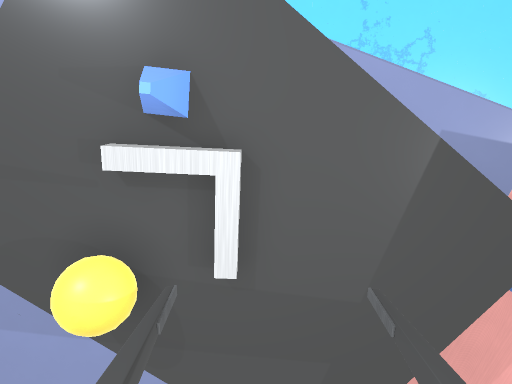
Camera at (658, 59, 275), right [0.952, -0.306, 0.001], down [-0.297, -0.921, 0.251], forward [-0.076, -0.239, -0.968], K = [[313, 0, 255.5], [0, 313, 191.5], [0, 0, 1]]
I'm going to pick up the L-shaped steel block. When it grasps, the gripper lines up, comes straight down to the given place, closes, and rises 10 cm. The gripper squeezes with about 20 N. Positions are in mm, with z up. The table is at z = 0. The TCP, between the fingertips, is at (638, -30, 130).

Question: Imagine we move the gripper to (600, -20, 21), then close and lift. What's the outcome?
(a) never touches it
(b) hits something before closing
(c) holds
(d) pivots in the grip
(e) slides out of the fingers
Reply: a

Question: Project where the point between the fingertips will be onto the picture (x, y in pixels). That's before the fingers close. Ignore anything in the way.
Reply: (220, 221)

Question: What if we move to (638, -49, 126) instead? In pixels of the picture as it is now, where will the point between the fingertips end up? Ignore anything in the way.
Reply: (282, 315)

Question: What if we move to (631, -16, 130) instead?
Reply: (250, 271)
